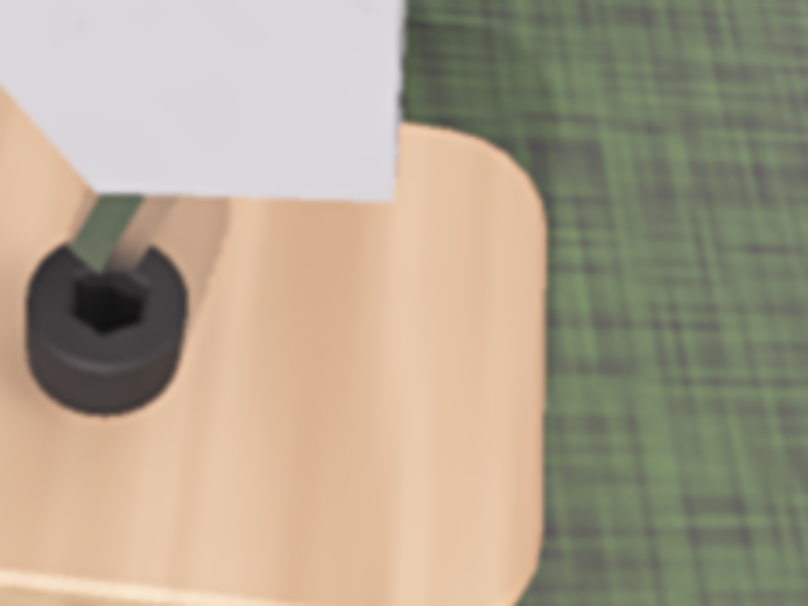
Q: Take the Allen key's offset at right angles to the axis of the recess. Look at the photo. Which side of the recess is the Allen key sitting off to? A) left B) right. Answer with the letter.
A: A
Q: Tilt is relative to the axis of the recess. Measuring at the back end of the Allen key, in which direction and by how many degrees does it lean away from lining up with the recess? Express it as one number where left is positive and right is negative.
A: -18°
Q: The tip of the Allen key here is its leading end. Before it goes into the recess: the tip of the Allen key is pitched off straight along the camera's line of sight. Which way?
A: Toward the lens
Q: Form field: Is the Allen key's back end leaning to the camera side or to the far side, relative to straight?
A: The back end leans 10° to the far side.
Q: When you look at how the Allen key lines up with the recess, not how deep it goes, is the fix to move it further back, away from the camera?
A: No
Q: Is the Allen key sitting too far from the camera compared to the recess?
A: Yes
